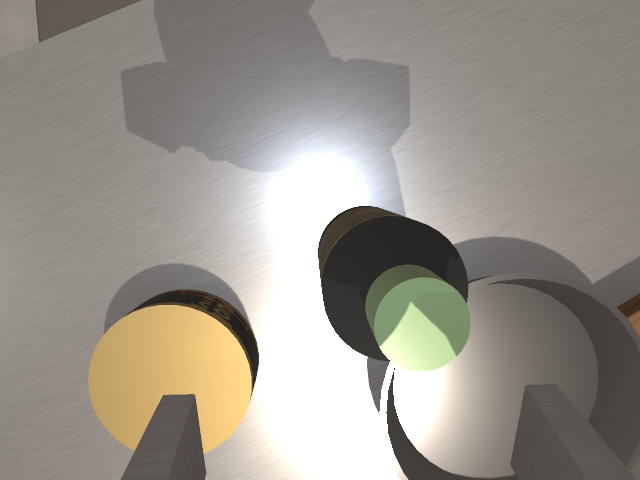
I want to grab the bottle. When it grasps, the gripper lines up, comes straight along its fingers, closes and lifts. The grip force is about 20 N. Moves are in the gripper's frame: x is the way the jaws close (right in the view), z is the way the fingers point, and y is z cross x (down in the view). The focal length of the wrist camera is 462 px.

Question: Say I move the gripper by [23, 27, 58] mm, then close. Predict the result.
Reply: It slips out as the fingers close.

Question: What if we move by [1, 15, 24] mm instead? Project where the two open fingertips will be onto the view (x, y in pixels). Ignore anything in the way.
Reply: [227, 409] and [475, 402]

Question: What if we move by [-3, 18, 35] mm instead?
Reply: [220, 394] and [449, 388]

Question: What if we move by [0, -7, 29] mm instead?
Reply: [220, 333] and [476, 327]

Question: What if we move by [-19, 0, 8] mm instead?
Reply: [126, 413] and [423, 404]
